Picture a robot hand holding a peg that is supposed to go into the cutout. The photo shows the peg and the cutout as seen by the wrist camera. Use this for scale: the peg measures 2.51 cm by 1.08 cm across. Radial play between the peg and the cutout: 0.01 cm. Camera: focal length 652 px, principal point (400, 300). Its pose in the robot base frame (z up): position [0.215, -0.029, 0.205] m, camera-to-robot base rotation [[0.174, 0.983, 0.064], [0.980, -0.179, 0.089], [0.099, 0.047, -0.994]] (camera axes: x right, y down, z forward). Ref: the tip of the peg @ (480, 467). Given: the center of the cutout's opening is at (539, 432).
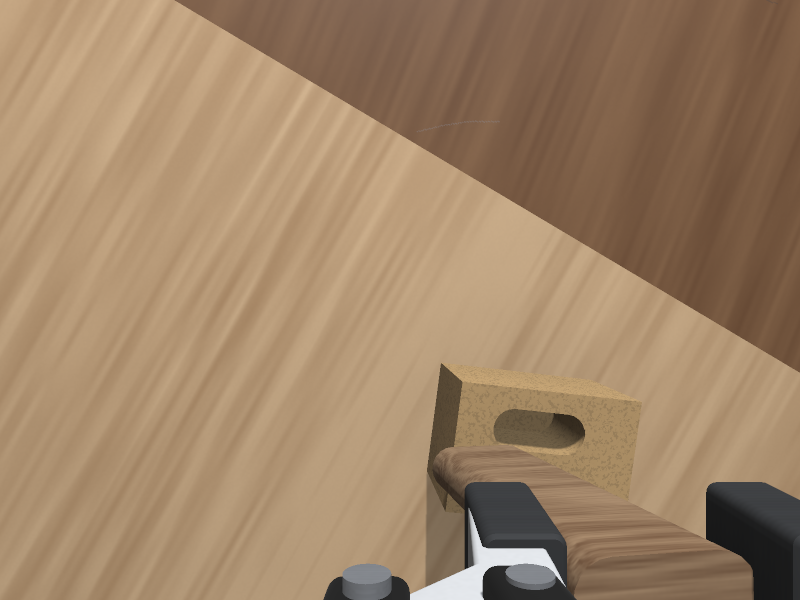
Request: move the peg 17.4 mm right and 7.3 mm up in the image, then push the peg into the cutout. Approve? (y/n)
No. Tilt the peg's back end 3° left and 6° down in the image, pivoting on its tip. Twist it 7° clockwise, as seen from its back end. Then make that move, and slide it straight in.

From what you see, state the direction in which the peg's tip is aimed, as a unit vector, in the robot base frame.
[0.10, -0.07, -0.99]

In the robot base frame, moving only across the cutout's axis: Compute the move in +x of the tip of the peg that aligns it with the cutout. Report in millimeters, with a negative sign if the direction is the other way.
-4.2

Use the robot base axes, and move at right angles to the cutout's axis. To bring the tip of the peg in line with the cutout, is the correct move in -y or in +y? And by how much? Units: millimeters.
18.4 mm +y

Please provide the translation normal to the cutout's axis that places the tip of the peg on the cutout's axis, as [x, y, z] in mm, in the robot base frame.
[-4.2, 18.4, 0.0]

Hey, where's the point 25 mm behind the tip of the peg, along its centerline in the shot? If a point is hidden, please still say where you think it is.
(510, 488)

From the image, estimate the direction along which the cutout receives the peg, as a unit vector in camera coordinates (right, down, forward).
[-0.10, -0.05, 0.99]

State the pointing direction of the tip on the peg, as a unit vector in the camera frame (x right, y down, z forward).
[-0.15, 0.07, 0.99]

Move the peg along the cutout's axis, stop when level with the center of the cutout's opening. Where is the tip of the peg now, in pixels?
(475, 460)
